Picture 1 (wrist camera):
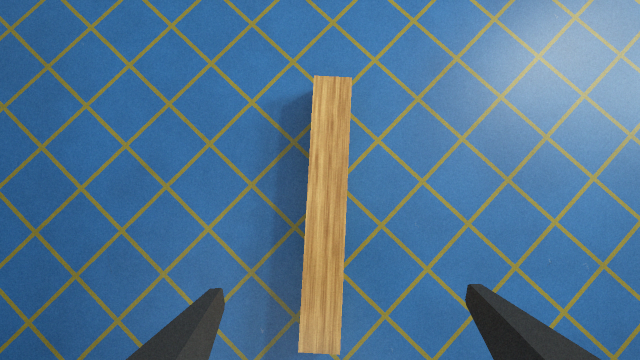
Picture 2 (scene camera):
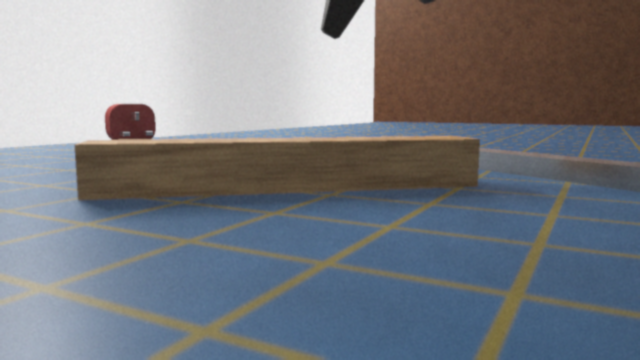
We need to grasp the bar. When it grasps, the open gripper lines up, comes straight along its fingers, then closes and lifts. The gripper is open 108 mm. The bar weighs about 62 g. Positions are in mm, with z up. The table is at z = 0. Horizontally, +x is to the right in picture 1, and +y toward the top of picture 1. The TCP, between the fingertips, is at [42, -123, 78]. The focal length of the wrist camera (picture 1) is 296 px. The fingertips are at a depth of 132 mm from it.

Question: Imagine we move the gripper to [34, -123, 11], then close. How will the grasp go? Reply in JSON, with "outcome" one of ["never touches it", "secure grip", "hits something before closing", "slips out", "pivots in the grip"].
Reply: {"outcome": "secure grip"}
